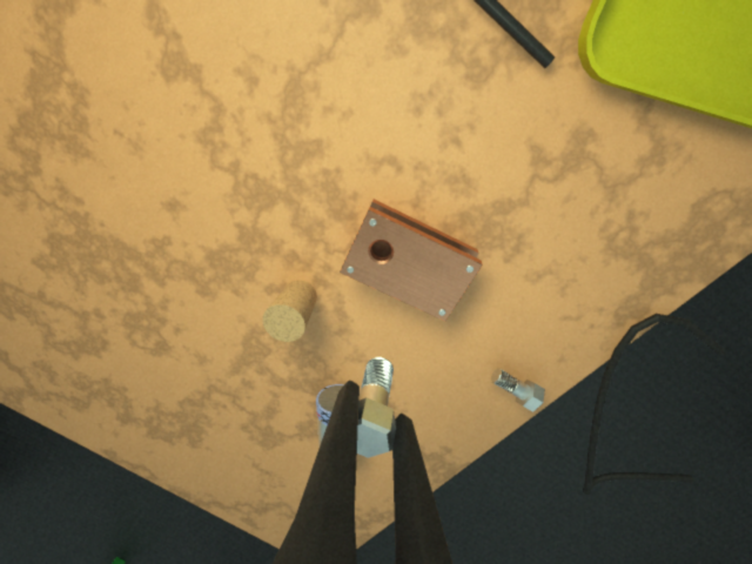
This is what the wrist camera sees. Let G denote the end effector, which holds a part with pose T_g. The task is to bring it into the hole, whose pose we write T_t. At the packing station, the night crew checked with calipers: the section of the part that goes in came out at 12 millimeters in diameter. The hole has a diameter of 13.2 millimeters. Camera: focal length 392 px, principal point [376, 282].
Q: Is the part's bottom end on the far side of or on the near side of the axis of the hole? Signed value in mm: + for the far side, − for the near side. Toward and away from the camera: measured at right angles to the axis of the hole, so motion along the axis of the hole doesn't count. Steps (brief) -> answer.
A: Tip at [380, 366], hole at [380, 251]
Gap along the axis ≈ 83.5 mm
Pushed straight in, it lands at [393, 281]
Its miss has a component of 26.8 px to the far side
Scale that way ≈ 1.5 px/mm
Offset = 26.8 / 1.5 = 17.9 mm
Final answer: 17.9

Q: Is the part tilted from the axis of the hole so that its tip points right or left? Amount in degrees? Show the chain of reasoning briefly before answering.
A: Tip at [380, 366]
30 mm back along its center line: [368, 425]
If it were straight, that would be at [371, 418]
The difference has a component of 1.9 px left
At about 2.76 px/mm, that's 1.9 / 2.76 = 0.7 mm
Its rear end leans asin(0.7 / 30) = 1° that way, so its tip points right
Final answer: Right, 1 degree

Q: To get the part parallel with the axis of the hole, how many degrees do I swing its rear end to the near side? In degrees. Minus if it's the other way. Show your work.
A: If it were straight, the part would be seen about 38° from end-on
It's seen about 46° from end-on
Its rear end leans 46 - 38 = 8° to the far side, so its tip points to the near side
Final answer: 8
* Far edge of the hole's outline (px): [379, 261]
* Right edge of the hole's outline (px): [391, 254]
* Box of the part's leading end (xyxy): [367, 356, 393, 376]
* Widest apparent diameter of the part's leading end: 27 px
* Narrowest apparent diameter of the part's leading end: 19 px
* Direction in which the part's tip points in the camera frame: [0.15, -0.54, 0.83]
